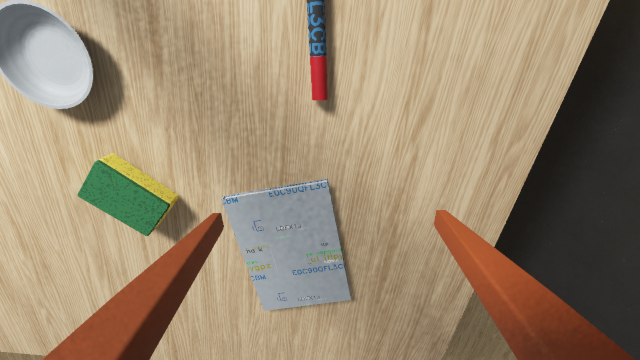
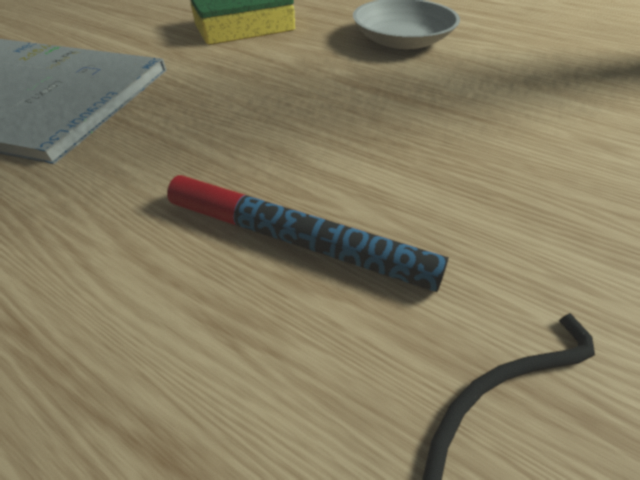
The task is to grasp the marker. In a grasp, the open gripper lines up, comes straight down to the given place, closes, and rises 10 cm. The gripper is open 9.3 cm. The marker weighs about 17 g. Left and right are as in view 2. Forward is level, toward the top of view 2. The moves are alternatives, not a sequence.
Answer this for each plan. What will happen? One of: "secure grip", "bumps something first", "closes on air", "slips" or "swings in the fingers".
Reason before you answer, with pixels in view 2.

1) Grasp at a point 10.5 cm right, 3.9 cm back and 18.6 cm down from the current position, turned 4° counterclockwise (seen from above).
Open fingertips: (292, 319) and (360, 176)
Their height above the table: 0.8 cm
Way in: clear.
The fingers overlap it by 0.8 cm from their tips.
Width at the pads: 1.5 cm
Once gripped, the pads press on it about 5° from head-on.
Weight: about 17 g
Center of mass: (295, 227), 1.8 cm horizontally from the middle of where it's gripped
The pads can hold that.
Answer: secure grip

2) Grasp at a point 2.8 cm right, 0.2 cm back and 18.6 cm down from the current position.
Open fingertips: (124, 245) and (236, 140)
Their height above the table: 0.8 cm
Way in: clear.
The fingers overlap it by 0.8 cm from their tips.
Width at the pads: 1.5 cm
Once gripped, the pads press on it head-on.
Weight: about 17 g
Center of mass: (295, 227), 6.7 cm horizontally from the middle of where it's gripped
The pads can hold that.
Answer: secure grip

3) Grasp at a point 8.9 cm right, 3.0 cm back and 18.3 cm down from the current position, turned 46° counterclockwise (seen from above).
Open fingertips: (272, 163) and (335, 295)
Their height above the table: 1.1 cm
Way in: clear.
The fingers overlap it by 0.5 cm from their tips.
They meet a corner or a slope.
That's too steep for friction to hold.
Answer: slips
